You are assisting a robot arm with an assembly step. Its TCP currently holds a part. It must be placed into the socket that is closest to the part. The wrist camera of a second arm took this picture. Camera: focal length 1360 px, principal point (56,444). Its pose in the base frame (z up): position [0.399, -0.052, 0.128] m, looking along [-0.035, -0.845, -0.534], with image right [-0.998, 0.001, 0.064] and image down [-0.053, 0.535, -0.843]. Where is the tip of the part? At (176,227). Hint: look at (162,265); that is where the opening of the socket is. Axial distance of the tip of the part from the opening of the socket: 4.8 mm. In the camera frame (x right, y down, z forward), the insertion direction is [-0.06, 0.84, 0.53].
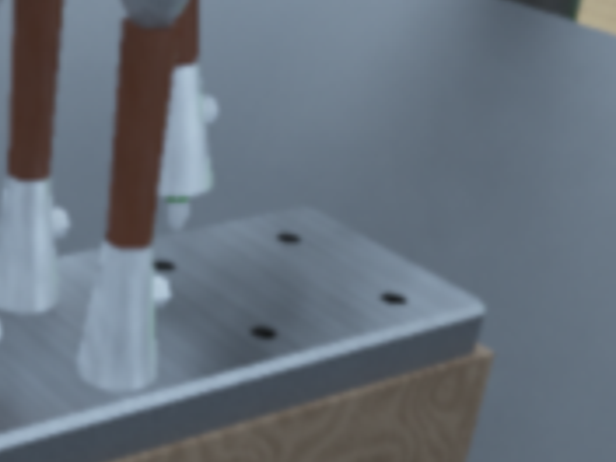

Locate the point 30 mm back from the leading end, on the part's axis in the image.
(177,45)

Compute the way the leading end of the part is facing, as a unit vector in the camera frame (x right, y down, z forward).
[0.04, 0.85, 0.52]

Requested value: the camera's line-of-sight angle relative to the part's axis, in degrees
68 deg

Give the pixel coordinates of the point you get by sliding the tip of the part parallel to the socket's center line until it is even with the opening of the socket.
(173,253)

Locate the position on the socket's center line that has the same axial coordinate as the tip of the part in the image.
(166,238)

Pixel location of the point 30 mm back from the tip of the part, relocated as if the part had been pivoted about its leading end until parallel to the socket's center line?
(198,46)

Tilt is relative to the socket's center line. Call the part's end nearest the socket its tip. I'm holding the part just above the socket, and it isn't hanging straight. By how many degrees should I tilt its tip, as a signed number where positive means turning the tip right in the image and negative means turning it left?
-6°

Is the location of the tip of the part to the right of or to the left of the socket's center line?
Right

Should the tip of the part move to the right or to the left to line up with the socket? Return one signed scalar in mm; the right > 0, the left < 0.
-1.5

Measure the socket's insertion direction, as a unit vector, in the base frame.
[0.00, 0.00, -1.00]

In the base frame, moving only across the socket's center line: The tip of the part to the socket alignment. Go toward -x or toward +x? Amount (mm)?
+x, 2.2 mm

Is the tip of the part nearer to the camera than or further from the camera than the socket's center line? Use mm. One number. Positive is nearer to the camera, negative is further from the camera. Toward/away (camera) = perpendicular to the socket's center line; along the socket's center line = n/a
-5.3

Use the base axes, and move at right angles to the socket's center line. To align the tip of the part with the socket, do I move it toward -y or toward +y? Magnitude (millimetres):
+y, 5.0 mm

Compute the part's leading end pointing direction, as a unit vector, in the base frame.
[-0.10, 0.02, -0.99]

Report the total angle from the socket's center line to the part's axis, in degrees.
6 deg
